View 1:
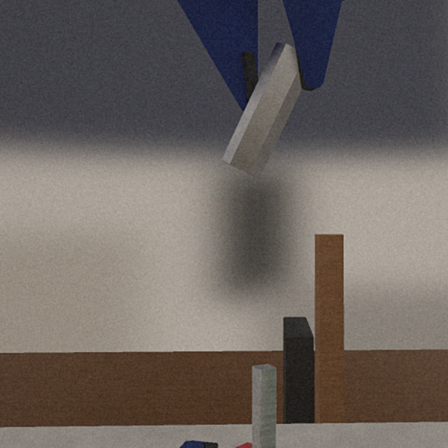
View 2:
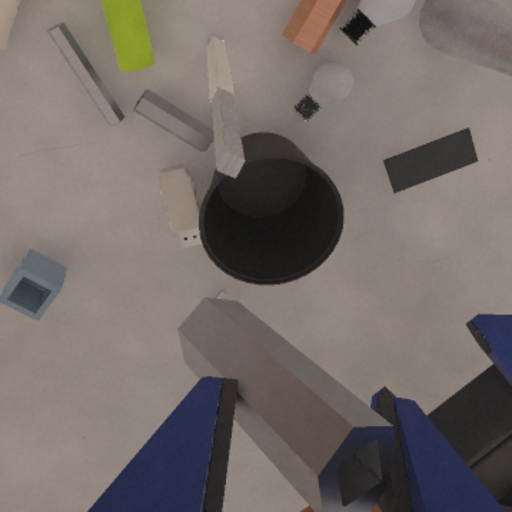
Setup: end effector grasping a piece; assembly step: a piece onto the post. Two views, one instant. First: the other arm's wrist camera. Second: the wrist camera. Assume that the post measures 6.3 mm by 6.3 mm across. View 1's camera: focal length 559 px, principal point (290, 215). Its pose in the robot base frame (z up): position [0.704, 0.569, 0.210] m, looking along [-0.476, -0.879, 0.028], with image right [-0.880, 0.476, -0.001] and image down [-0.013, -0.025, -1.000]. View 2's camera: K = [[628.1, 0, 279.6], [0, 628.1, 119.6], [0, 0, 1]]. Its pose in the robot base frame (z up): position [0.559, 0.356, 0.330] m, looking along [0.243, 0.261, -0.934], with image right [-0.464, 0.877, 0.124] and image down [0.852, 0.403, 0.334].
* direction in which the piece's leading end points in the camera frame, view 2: [-0.53, -0.14, 0.83]
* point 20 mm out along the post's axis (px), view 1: (264, 307)
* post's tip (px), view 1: (264, 366)
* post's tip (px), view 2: (230, 165)

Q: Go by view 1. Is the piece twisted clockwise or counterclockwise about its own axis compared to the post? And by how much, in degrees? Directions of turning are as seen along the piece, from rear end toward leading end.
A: counterclockwise, 34°

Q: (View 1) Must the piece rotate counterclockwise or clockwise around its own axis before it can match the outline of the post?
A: clockwise

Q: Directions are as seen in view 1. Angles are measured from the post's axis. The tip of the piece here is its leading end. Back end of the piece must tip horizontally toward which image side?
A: Left

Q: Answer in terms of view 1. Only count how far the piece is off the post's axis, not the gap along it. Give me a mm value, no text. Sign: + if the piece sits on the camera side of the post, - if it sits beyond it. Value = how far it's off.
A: -1.3

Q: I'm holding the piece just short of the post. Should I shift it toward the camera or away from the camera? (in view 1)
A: I should shift it toward the camera.
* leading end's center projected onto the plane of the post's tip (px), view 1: (240, 366)
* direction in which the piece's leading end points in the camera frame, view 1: [-0.43, 0.90, 0.09]
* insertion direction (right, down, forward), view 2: [-0.12, -0.33, 0.93]
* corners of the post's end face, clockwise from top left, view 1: (251, 366), (268, 363), (276, 367), (259, 370)
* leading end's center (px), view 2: (210, 330)

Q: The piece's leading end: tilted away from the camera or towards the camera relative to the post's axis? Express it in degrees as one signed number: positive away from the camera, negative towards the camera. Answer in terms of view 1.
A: 9

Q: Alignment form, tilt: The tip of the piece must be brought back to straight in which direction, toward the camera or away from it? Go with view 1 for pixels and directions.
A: The tip must be brought back 9° toward the camera.

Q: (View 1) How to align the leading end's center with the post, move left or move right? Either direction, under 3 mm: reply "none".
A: right
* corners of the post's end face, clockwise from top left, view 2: (225, 151), (245, 160), (235, 178), (215, 170)
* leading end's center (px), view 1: (240, 169)
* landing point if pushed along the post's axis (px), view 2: (205, 179)

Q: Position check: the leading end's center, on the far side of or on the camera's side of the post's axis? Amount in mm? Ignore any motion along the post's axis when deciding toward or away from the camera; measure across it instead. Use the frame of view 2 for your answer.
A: far side, 3.7 mm

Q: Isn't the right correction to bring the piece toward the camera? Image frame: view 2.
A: Yes

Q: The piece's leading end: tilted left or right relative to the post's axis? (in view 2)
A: left

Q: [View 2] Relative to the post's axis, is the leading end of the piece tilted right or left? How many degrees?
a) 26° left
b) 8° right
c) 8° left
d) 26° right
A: a
